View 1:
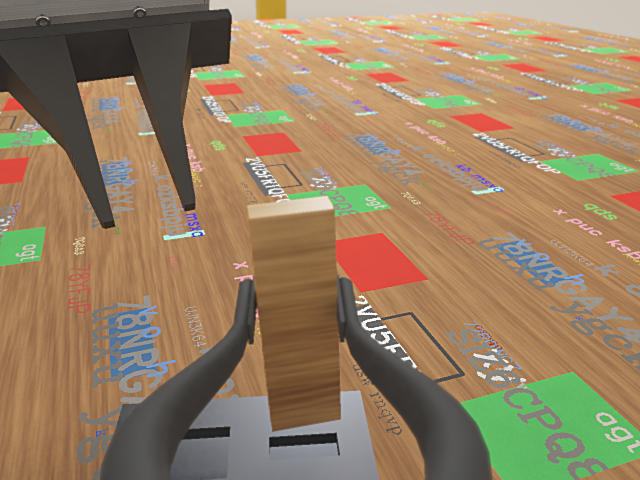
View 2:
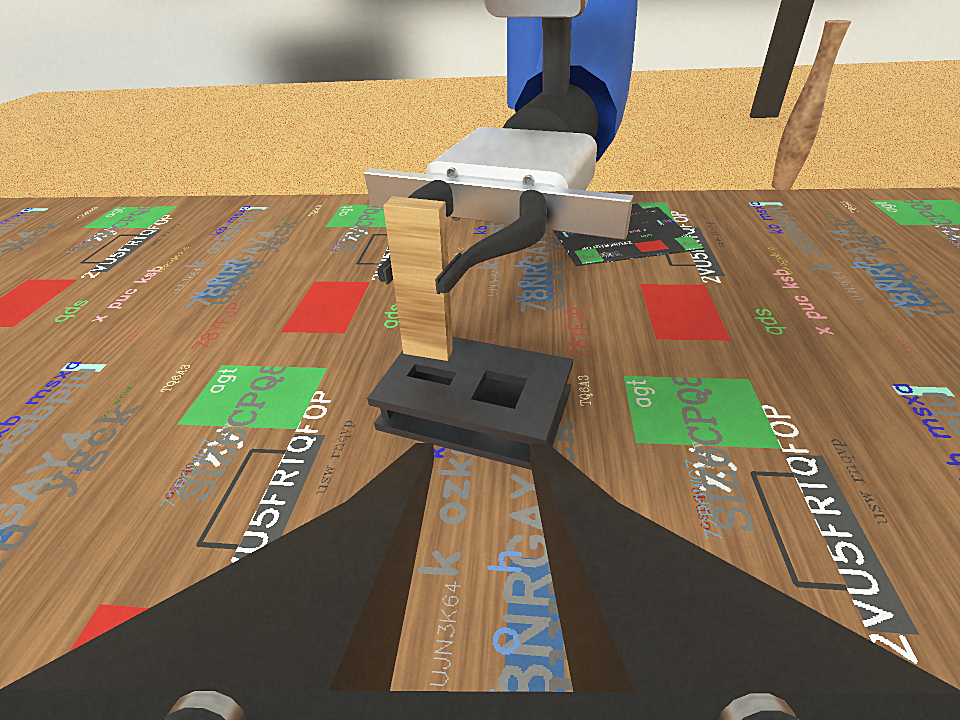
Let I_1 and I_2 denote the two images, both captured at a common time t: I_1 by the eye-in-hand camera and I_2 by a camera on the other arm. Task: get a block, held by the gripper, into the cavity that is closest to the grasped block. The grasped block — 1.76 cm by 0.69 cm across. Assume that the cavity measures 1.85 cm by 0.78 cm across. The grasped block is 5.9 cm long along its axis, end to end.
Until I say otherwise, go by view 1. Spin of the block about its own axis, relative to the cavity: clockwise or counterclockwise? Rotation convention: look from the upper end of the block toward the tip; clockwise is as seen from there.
Counterclockwise
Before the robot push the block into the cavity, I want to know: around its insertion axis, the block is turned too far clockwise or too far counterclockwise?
Too far counterclockwise
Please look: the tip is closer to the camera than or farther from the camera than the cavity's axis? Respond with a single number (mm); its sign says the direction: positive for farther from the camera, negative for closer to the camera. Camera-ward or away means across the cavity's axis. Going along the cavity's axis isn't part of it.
-0.3
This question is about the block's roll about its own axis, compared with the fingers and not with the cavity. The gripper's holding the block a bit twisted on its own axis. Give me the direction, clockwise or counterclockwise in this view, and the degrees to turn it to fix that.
Clockwise, 9°
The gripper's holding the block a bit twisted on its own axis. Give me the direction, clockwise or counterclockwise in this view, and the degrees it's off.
Counterclockwise, 9°
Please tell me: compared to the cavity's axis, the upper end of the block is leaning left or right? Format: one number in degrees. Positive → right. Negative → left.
-3
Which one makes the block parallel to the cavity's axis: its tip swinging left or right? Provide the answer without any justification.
Left
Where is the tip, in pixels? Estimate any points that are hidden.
(304, 416)
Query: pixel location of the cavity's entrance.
(303, 446)
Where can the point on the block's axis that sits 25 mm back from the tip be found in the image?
(299, 338)
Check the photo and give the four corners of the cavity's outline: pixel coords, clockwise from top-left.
(269, 436), (336, 432), (340, 455), (269, 460)
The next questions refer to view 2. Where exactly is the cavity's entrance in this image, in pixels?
(431, 374)
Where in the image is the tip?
(428, 352)
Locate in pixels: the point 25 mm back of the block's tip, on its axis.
(423, 297)
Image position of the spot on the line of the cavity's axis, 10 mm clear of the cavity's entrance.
(428, 354)
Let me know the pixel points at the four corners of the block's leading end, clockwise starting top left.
(409, 343), (452, 349), (447, 361), (403, 354)
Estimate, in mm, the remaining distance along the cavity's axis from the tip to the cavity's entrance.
11.1 mm
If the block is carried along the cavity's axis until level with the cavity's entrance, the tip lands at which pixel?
(431, 373)
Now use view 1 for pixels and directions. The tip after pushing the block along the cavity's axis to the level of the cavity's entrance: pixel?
(304, 447)
